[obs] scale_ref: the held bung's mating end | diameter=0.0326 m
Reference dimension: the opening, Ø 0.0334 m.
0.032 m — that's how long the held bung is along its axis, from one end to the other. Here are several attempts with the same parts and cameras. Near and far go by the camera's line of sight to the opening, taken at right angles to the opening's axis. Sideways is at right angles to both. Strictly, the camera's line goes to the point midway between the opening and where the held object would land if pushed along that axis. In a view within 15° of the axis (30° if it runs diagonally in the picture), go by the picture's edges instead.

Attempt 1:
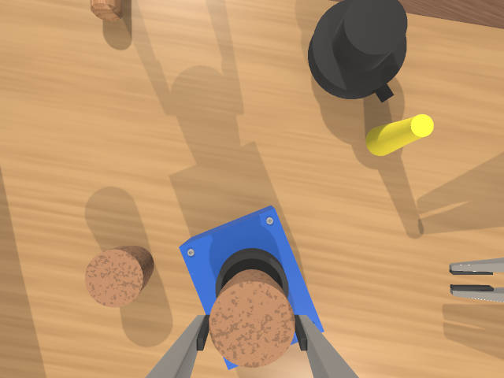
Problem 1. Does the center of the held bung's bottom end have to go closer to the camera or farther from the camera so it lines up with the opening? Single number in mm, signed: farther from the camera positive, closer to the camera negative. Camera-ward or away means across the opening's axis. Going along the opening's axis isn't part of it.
0.0
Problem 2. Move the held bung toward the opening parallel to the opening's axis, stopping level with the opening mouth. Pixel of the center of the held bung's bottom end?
(252, 289)

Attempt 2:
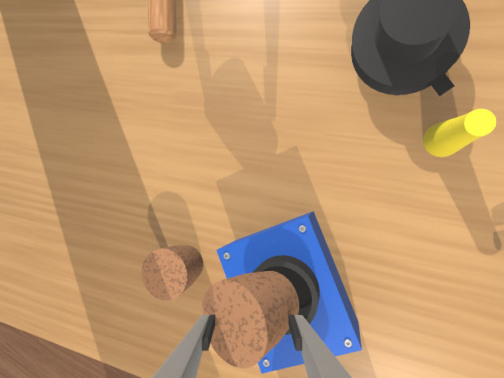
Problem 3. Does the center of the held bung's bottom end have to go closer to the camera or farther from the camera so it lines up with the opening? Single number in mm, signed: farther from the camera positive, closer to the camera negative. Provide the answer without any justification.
4.0
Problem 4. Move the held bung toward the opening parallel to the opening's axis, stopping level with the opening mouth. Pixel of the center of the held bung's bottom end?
(280, 288)

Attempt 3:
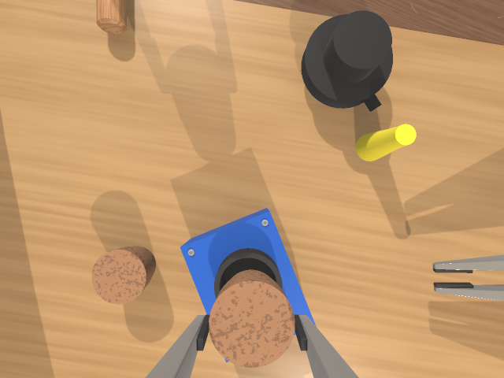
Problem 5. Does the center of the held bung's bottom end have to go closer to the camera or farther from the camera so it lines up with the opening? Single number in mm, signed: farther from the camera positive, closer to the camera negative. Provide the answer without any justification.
2.1
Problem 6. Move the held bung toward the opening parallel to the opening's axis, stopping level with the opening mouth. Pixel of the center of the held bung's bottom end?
(251, 283)

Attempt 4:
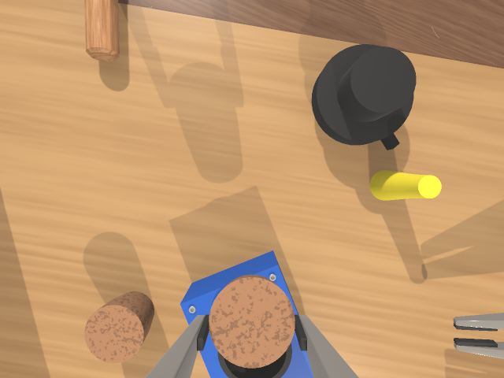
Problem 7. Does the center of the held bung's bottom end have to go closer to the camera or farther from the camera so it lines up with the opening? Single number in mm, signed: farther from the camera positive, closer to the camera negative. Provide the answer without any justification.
28.8
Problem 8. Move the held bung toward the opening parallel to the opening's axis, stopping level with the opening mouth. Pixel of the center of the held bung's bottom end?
(251, 298)

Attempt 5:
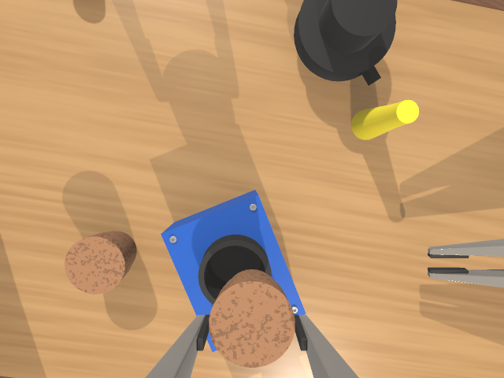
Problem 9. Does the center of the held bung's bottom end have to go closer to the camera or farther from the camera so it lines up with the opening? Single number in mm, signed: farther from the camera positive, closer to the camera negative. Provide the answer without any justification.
-6.4
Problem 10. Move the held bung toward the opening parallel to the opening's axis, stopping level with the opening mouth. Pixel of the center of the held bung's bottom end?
(251, 286)

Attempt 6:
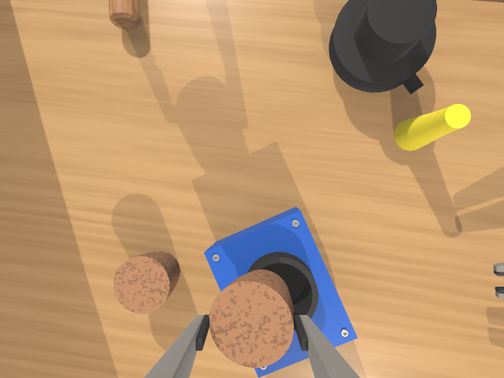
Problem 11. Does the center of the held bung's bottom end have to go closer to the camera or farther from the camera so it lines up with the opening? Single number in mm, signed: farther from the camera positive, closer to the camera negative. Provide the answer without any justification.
1.0
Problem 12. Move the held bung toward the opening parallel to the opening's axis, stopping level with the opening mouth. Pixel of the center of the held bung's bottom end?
(263, 292)
